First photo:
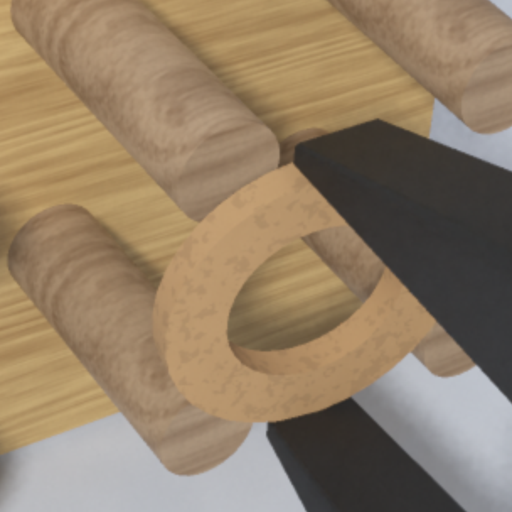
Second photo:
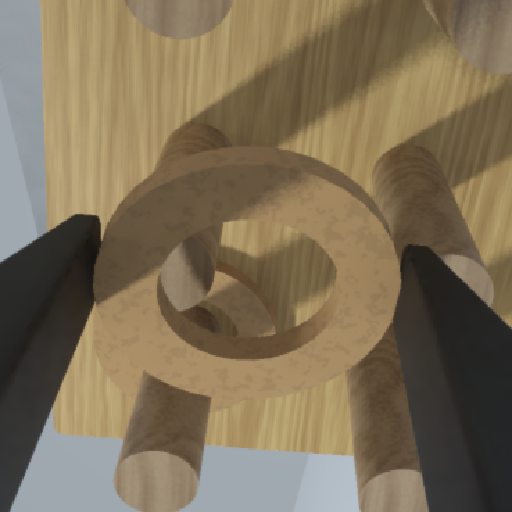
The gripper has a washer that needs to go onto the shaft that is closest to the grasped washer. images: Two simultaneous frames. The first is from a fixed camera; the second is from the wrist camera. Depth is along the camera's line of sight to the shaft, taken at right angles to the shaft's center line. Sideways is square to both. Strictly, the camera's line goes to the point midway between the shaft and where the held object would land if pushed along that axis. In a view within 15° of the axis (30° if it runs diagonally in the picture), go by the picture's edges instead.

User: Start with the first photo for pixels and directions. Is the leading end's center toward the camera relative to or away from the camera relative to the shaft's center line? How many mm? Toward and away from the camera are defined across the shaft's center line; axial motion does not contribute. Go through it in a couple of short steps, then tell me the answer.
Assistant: The first photo: leading end at [301, 278], shaft at [228, 173]
The second photo: leading end at [249, 272], shaft at [165, 271]
Let g be the gap along the axis, d the offset away from the first photo's camera, and s the offset to the right in the first photo
s ≈ -2.8 mm
In the first photo it looks 18.0 mm out along the axis: 0.75 g + 0.67 d = 18.0
In the second photo it looks -3.2 mm out along the axis: 0.54 g - 0.63 d - 0.56 s = -3.2
Solving: g = 9.8 mm, d = 15.9 mm
Answer: Away, 15.9 mm
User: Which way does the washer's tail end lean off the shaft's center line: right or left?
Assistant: Left
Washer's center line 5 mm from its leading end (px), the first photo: [316, 300]
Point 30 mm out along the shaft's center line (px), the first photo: [346, 295]
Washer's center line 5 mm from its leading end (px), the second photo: [249, 293]
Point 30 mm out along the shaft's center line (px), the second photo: [131, 386]
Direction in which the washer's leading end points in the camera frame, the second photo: [-0.06, -0.54, 0.84]
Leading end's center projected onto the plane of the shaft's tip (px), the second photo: [252, 242]
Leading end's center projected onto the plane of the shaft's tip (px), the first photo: [265, 239]
